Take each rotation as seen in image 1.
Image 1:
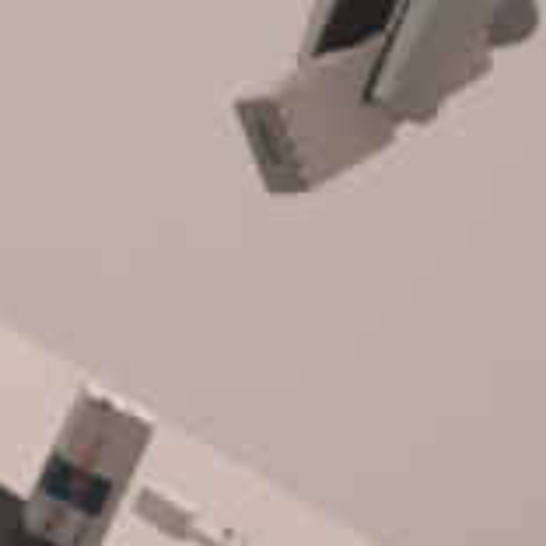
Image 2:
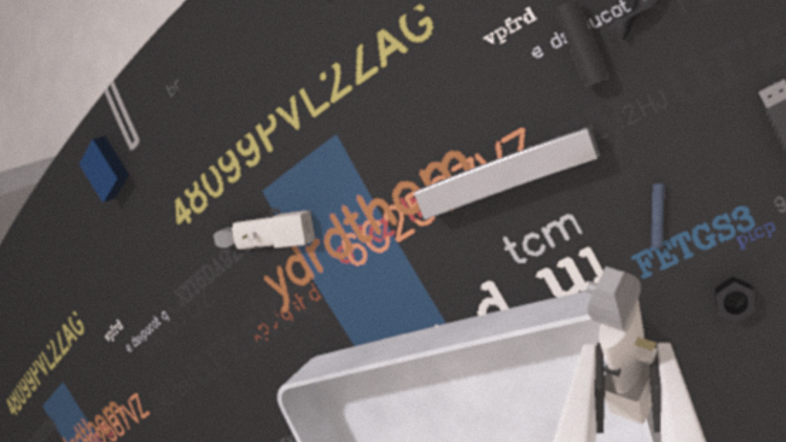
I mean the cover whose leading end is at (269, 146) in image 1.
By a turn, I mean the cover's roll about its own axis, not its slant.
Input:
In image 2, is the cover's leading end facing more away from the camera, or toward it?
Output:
away
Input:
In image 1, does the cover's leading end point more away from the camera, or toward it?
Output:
toward
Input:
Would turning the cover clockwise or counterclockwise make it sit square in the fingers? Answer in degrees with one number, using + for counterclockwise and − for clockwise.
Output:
-24
